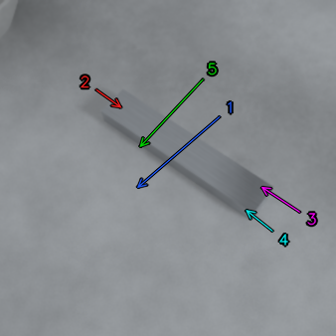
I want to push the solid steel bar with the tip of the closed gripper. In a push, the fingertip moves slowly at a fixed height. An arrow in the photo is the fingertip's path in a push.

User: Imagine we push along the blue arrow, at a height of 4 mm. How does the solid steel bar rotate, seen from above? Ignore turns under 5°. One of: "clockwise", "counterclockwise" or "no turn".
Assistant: counterclockwise
